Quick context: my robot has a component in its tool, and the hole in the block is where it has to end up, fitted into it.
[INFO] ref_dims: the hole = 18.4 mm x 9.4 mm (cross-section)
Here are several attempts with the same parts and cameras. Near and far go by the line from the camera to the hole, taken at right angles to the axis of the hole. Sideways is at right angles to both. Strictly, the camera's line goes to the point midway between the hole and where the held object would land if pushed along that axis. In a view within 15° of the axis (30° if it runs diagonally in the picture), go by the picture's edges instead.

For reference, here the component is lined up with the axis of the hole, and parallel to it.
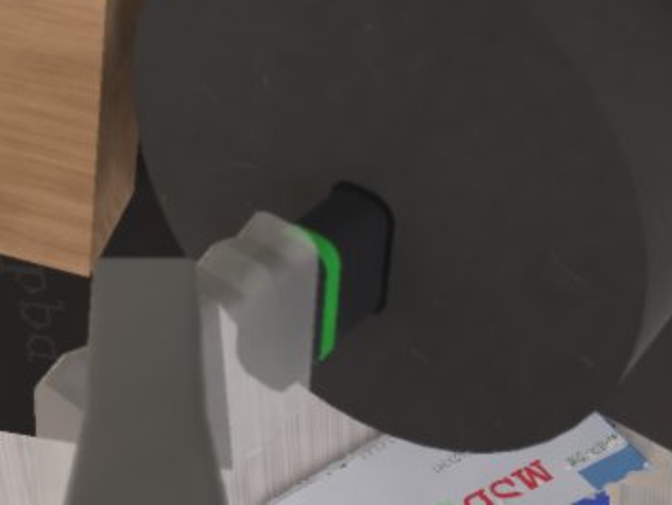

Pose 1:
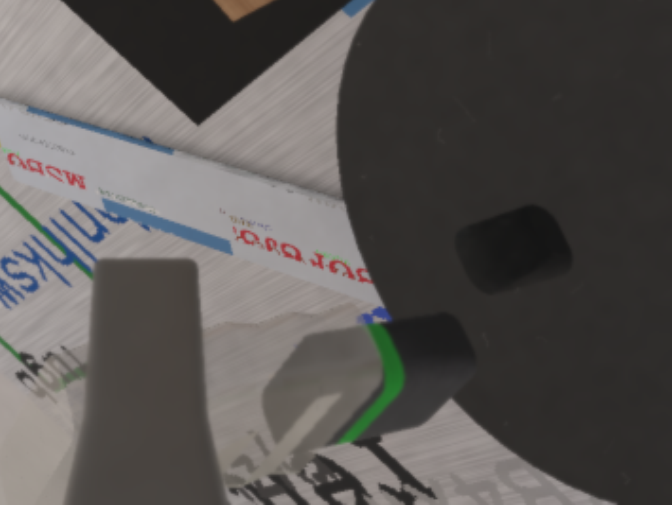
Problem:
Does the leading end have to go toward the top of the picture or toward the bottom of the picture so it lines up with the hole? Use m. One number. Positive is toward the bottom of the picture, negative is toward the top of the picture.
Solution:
-0.0073
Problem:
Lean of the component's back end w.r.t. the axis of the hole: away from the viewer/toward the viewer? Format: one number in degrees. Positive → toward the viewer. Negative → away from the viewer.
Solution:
-3.2
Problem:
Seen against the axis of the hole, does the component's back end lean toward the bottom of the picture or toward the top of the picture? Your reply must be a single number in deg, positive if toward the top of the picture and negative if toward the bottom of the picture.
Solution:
+15.4
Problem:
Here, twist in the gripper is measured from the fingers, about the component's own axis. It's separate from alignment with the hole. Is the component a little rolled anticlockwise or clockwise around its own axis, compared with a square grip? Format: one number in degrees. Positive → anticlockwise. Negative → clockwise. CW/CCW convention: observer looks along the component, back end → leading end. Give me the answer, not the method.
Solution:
-23.0
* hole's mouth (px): (510, 250)
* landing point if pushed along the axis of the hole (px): (537, 305)

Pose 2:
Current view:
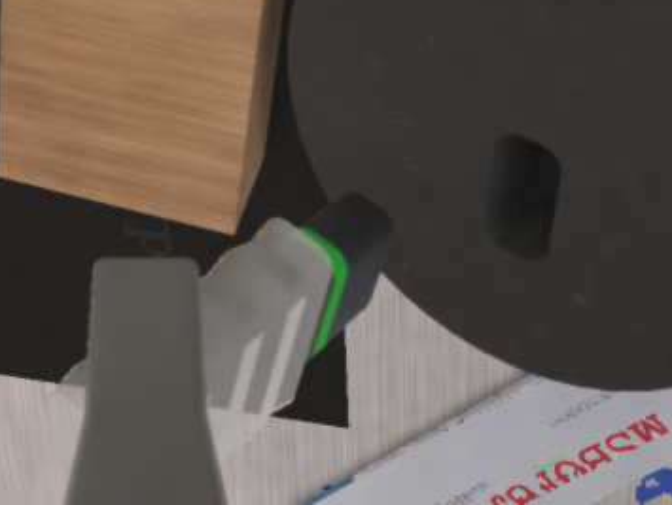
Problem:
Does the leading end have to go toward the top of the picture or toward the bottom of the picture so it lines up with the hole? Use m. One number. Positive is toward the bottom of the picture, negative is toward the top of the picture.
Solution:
+0.0086
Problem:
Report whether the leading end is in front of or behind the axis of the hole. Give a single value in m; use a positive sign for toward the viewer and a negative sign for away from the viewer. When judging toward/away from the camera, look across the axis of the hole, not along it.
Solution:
-0.0057
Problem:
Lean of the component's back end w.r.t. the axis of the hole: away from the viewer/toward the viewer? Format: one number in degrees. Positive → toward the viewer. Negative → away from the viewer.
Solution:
0.0
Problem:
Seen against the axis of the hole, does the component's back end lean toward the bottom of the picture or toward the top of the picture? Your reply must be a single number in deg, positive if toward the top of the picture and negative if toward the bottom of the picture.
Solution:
0.0
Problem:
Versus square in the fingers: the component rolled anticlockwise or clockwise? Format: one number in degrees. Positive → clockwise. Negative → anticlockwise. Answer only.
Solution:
+10.7
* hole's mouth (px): (521, 198)
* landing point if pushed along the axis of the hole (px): (451, 170)

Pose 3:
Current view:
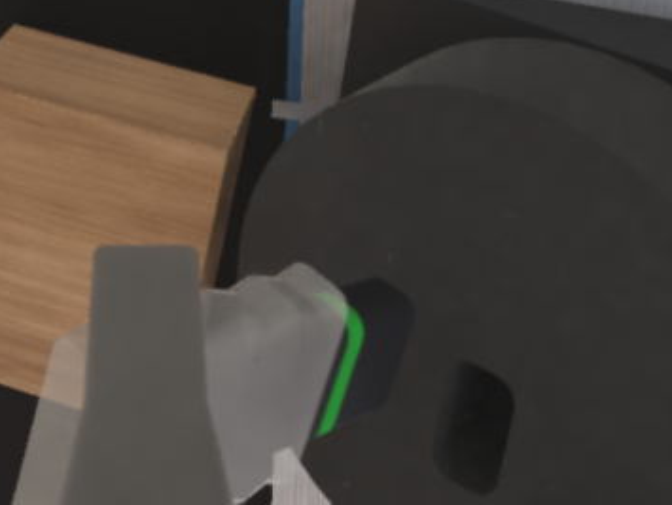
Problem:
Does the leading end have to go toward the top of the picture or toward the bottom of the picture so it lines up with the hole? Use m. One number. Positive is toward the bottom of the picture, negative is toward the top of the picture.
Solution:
+0.0148
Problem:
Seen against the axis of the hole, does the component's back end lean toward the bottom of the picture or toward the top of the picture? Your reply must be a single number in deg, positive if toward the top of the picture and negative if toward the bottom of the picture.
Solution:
+12.4
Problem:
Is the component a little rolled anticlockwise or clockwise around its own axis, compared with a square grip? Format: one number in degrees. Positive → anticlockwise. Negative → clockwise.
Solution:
-2.4
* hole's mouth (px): (472, 428)
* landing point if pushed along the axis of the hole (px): (417, 309)

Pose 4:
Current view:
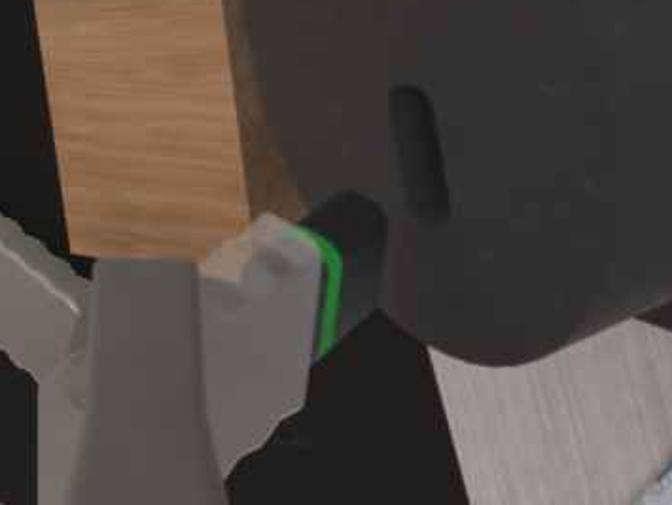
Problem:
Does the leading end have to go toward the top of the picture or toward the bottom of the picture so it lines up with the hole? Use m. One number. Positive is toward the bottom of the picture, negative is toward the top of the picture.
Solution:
-0.0084
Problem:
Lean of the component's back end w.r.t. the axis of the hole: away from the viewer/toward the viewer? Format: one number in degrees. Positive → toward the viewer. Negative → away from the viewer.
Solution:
+15.0
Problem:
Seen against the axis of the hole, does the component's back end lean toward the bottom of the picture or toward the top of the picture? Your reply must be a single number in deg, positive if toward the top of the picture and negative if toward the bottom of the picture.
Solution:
-13.3
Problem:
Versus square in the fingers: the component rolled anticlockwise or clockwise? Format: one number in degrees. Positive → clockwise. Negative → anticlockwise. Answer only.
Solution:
+2.6
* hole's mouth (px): (418, 154)
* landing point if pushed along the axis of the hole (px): (433, 220)

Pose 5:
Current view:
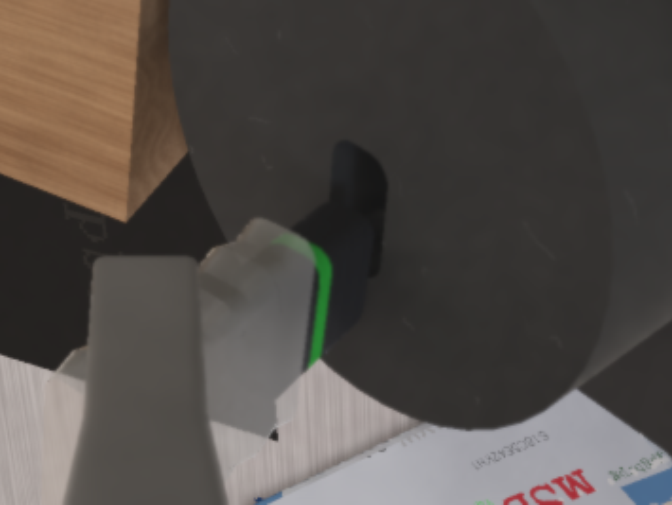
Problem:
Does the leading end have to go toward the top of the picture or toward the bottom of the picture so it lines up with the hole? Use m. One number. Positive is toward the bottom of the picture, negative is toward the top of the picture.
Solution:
-0.0047
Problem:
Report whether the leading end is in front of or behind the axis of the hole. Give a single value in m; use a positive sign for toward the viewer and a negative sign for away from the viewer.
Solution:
-0.0058
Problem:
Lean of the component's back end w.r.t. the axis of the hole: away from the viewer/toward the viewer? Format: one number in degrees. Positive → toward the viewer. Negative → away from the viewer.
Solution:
+12.4
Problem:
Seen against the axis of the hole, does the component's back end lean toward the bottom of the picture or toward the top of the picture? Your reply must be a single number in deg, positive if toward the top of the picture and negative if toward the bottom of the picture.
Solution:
-7.7
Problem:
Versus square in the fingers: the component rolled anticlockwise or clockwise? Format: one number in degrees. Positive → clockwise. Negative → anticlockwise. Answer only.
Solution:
+0.5
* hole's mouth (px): (356, 209)
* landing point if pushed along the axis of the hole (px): (350, 256)

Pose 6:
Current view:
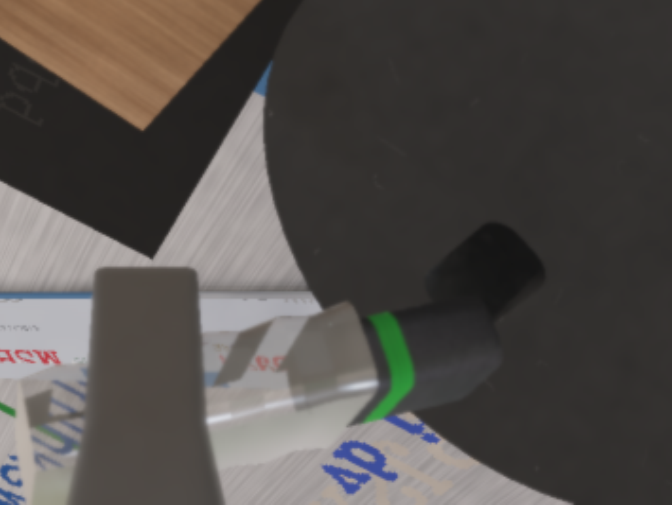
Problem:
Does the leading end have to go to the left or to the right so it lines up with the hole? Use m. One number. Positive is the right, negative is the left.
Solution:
-0.0042
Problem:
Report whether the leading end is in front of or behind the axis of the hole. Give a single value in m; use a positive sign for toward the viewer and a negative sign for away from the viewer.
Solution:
+0.0031
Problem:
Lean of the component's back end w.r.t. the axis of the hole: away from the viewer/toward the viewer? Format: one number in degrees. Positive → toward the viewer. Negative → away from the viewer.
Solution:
-17.2
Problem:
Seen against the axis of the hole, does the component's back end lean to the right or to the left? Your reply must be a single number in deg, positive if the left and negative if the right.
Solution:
+27.8
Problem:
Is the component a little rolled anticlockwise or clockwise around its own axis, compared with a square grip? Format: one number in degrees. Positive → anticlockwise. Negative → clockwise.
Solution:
-29.9
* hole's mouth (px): (482, 279)
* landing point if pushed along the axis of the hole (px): (522, 292)
